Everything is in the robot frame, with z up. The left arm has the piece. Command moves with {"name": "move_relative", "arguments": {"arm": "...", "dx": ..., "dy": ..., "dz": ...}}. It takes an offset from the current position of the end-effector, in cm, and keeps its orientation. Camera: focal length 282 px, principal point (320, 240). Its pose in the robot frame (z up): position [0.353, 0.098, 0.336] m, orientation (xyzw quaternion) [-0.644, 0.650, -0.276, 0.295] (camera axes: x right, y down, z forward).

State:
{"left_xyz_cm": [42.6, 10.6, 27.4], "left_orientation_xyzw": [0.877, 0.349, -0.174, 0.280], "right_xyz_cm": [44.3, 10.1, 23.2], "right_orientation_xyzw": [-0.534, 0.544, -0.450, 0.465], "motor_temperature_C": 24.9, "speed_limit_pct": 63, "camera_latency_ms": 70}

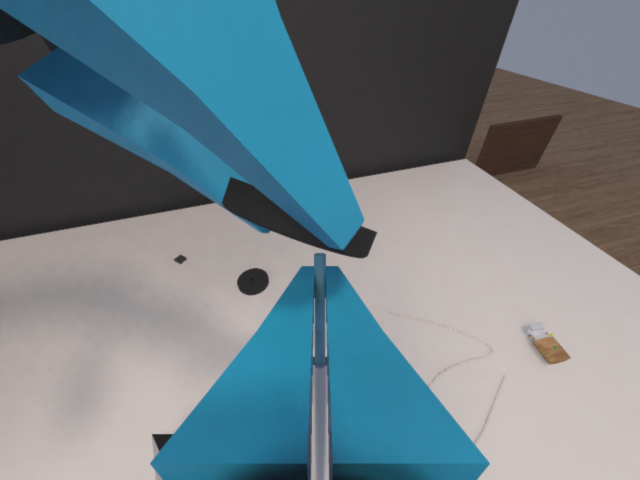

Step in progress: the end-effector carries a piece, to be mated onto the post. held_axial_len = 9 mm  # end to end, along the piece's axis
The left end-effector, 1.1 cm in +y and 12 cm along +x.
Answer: {"name": "move_relative", "arguments": {"arm": "left", "dx": 12.0, "dy": 1.1, "dz": 0.0}}

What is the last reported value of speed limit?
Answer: 63%
